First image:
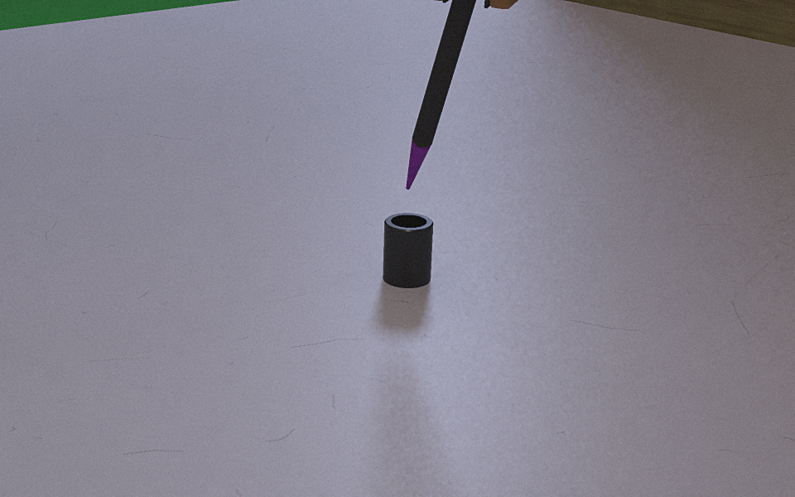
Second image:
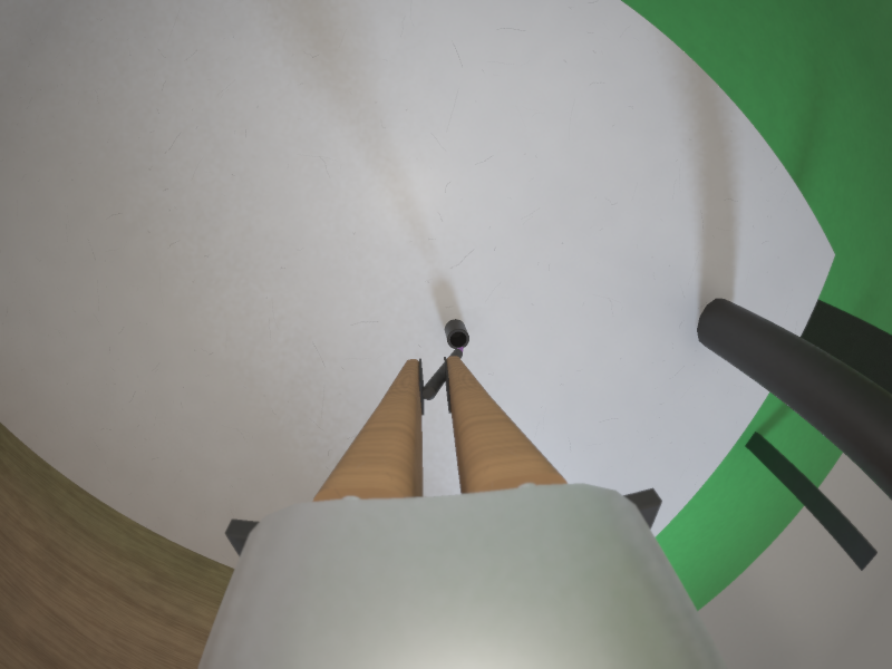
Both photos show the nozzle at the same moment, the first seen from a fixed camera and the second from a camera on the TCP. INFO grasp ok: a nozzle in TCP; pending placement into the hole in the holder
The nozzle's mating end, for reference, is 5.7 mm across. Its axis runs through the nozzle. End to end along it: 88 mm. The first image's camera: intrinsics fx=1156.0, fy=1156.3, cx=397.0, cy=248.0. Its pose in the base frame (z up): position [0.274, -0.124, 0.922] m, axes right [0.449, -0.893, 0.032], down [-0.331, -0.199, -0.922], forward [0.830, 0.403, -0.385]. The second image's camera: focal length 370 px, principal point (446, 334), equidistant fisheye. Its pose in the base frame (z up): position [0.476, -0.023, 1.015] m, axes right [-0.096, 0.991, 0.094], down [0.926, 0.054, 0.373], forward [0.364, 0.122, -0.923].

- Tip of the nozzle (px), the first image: (407, 188)
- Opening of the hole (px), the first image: (408, 221)
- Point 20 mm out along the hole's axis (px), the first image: (411, 157)
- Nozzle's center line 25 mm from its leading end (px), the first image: (428, 119)
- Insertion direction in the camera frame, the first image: [-0.03, 0.92, 0.38]
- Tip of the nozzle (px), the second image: (462, 347)
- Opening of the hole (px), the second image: (458, 339)
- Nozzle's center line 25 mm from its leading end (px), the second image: (455, 357)
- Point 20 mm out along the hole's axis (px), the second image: (462, 352)
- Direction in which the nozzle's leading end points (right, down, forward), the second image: [0.20, -0.18, 0.96]
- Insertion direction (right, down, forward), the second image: [-0.09, -0.37, 0.92]
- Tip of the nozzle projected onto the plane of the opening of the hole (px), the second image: (460, 341)
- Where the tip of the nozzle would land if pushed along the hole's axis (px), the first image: (406, 218)
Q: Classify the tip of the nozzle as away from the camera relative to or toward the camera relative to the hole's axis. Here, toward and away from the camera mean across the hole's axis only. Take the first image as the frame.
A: Away
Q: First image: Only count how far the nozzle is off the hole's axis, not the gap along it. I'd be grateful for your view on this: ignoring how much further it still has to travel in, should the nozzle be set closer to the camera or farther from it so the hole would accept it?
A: closer
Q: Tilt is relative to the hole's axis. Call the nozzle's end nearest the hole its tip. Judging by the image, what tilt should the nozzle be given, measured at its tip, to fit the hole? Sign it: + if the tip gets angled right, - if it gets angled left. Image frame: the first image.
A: 11.8°
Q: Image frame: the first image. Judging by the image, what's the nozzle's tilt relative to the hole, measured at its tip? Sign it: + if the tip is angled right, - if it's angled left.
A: -11.8°
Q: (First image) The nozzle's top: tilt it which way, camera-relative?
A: Away from the camera.
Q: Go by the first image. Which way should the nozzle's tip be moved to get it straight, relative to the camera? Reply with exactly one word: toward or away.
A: toward
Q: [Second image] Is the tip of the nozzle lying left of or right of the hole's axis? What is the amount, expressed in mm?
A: 0.8 mm right
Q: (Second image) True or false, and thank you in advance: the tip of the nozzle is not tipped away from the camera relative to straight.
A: False
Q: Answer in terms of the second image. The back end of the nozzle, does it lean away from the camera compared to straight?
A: No
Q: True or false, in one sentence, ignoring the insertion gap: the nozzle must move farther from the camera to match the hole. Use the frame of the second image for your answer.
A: False, it must not move farther from the camera.
